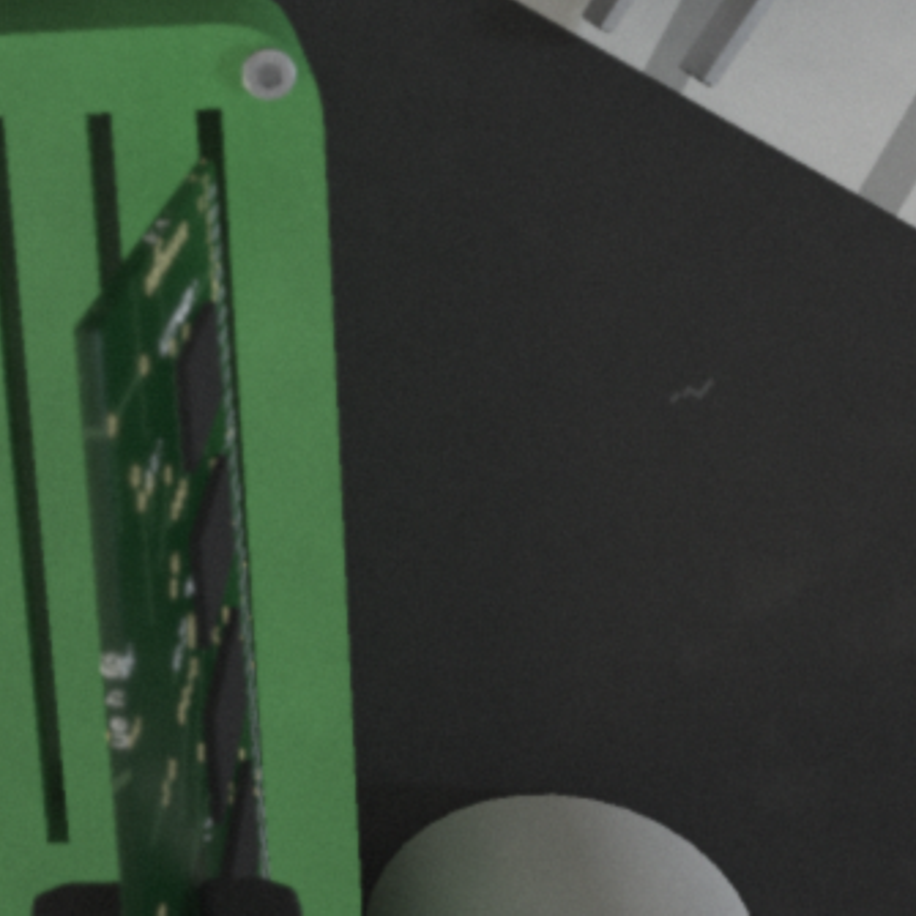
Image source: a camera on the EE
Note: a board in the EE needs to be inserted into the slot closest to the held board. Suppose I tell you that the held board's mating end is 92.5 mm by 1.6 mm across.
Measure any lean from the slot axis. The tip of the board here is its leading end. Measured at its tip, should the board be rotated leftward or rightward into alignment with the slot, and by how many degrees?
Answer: Leftward, 11°

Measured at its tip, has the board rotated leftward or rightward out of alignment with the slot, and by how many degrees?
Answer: Rightward, 11°

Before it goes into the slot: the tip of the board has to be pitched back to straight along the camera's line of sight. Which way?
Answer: Toward the lens

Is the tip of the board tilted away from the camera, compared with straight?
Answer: Yes
